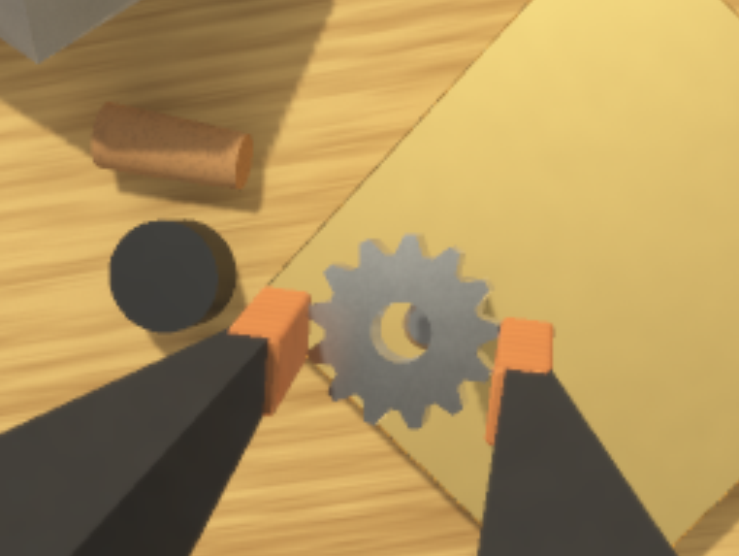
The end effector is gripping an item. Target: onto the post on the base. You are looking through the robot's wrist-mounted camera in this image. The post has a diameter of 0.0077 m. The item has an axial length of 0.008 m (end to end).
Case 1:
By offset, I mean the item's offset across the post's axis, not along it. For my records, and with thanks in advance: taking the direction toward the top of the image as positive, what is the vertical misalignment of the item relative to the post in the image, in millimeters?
+1 mm
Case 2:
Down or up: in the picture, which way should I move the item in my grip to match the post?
down
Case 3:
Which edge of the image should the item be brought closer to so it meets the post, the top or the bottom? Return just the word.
bottom
